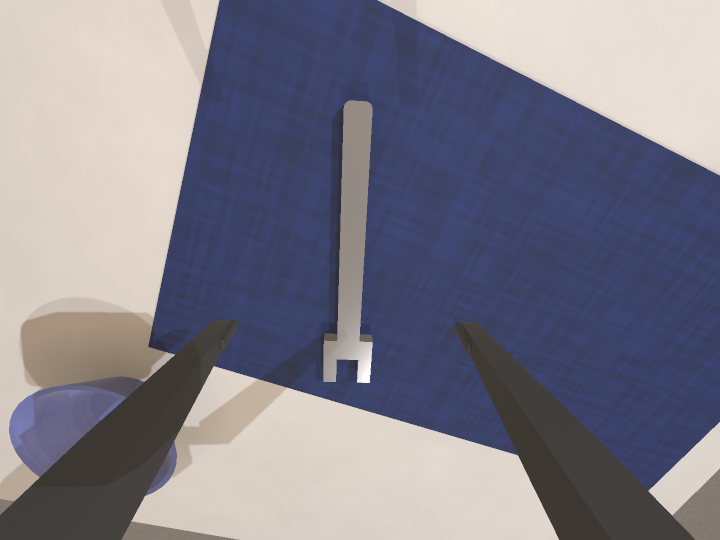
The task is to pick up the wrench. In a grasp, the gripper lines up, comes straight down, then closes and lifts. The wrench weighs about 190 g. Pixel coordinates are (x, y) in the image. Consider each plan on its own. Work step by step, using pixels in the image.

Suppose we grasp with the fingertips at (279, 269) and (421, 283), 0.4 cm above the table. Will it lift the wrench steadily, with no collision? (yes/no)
Way in: clear.
The fingers overlap it by 0.4 cm from their tips.
Width at the pads: 1.4 cm
Once gripped, the pads press on it head-on.
Weight: about 190 g
Center of mass: (351, 274), 0.2 cm horizontally from the middle of where it's gripped
The pads can hold that.
Answer: yes

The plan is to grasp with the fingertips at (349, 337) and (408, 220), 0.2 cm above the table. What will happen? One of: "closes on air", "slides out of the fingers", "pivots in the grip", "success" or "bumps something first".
Way in: a finger hits the wrench at (346, 342).
Answer: bumps something first

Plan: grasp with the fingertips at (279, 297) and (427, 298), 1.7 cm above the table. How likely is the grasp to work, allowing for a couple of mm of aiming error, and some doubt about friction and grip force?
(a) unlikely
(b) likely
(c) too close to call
Way in: clear.
Between the pads: nothing. They close 0.9 cm short of it.
Answer: a

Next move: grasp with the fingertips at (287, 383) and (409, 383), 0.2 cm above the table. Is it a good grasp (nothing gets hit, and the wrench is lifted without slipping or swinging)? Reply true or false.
Way in: clear.
Between the pads: nothing. They close 0.4 cm to the side of it.
Answer: false
